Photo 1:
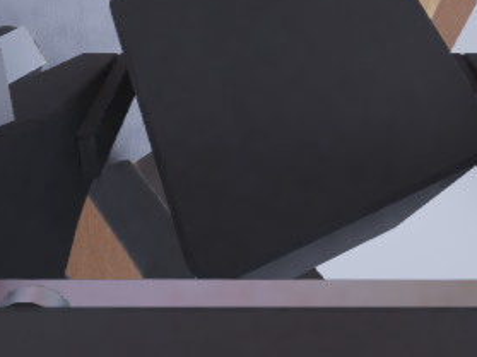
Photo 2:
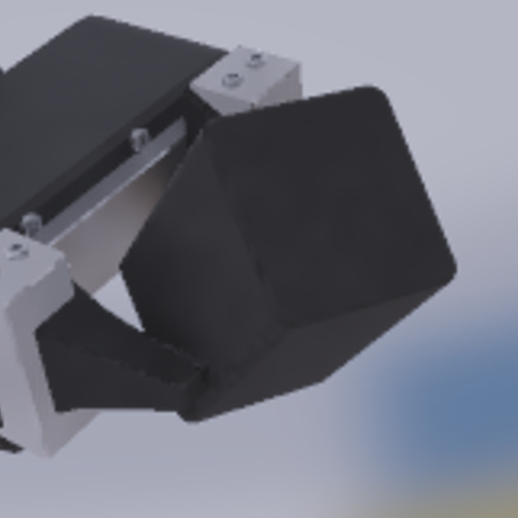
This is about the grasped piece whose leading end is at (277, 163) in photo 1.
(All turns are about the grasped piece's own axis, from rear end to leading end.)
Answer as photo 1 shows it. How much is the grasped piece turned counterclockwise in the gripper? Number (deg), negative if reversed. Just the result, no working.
+24
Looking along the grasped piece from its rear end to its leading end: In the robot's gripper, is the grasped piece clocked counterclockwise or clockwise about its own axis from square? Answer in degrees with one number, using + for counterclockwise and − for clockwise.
+24
